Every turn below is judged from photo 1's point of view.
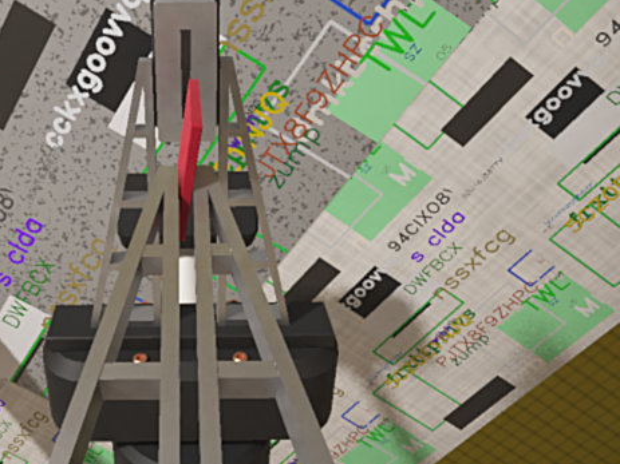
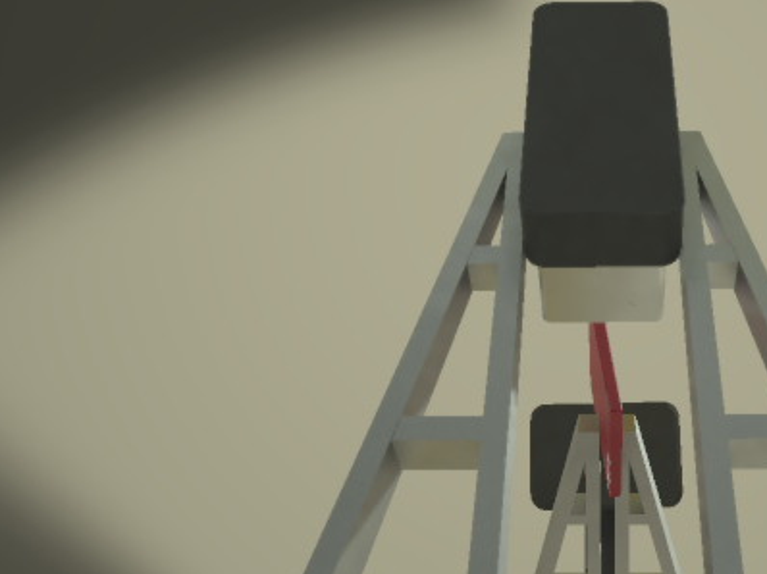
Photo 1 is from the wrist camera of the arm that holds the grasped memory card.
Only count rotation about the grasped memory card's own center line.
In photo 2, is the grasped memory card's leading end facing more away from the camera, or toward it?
Toward
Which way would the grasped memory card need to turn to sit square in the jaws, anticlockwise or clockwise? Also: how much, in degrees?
8.7 deg anticlockwise
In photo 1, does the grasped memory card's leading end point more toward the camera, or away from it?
Away
